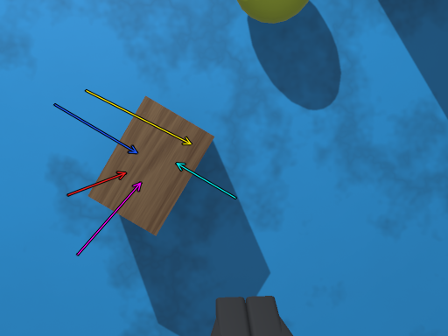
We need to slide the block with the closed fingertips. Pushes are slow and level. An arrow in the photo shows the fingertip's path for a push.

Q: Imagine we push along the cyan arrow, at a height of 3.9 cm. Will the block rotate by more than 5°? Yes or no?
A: Yes
